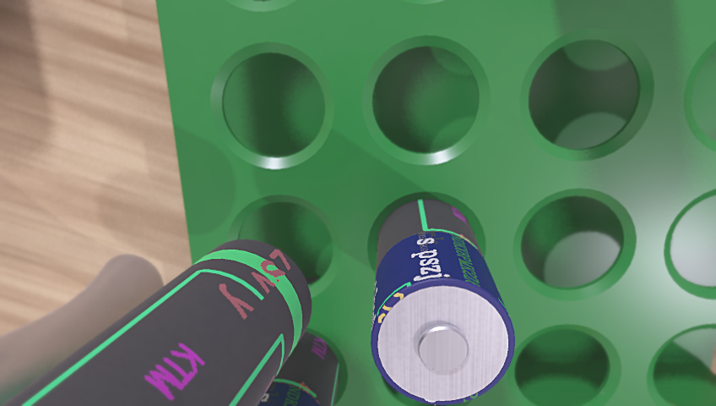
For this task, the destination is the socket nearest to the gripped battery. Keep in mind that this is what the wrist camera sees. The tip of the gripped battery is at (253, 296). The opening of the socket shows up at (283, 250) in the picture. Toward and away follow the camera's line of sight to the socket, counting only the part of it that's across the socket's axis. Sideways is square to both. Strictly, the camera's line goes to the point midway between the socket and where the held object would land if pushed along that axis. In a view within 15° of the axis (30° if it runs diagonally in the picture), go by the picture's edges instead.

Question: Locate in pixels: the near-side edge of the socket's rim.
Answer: (305, 210)
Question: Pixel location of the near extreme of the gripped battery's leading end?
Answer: (278, 248)
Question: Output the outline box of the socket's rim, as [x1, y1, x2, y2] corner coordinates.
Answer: [235, 204, 332, 294]
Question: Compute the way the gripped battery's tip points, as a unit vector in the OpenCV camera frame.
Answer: [0.23, -0.28, 0.93]
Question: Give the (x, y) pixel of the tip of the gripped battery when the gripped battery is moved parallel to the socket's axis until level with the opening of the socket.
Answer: (284, 240)
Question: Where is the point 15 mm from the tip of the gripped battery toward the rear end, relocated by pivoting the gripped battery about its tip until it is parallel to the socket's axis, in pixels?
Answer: (227, 344)
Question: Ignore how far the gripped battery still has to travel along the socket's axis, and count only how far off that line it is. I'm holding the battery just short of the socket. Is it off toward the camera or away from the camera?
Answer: It's off toward the camera.
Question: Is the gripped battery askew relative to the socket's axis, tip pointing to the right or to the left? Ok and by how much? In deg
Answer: 9 deg right
